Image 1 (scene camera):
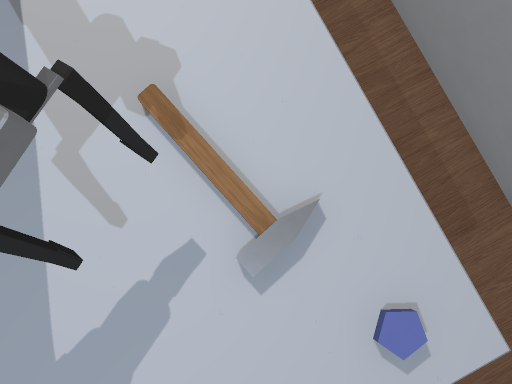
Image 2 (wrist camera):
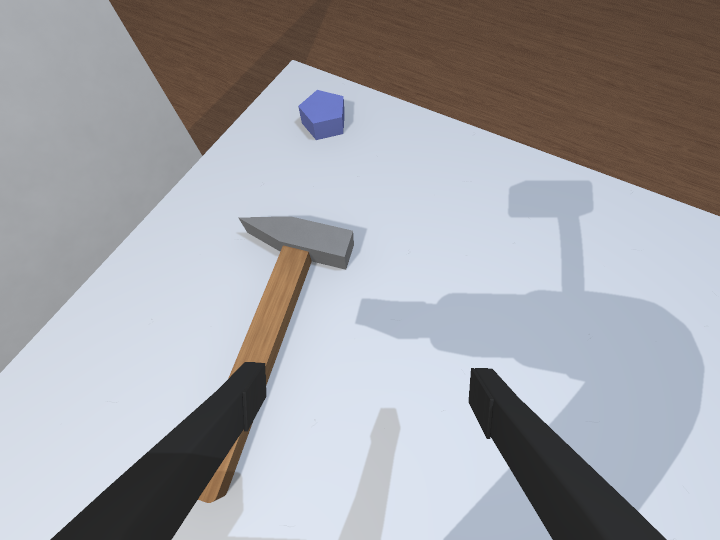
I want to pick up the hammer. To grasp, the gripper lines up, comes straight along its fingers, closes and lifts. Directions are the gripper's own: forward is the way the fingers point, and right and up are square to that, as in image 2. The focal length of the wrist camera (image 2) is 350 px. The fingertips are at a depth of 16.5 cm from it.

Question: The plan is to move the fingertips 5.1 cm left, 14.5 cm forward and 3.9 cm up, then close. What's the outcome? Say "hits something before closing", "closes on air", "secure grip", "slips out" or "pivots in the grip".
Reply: secure grip

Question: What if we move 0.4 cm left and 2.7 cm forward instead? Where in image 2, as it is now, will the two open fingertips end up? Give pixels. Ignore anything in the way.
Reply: (273, 355) and (449, 360)

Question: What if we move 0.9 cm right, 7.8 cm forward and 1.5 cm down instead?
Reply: (312, 345) and (450, 348)
